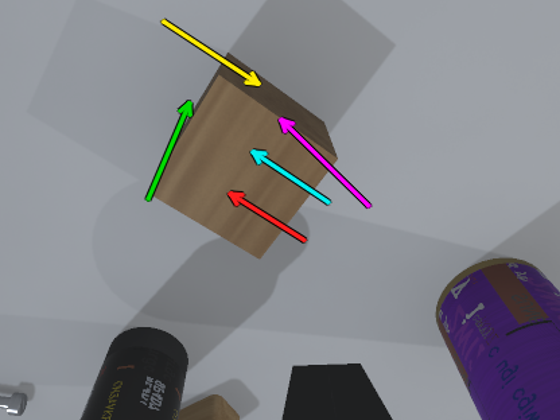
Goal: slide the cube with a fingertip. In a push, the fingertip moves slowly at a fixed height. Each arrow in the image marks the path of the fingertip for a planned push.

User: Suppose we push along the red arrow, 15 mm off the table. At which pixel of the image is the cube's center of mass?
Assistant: (243, 154)

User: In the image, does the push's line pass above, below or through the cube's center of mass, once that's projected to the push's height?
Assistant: Below it

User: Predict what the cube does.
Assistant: It slides, and turns clockwise by about 40° (seen from above).
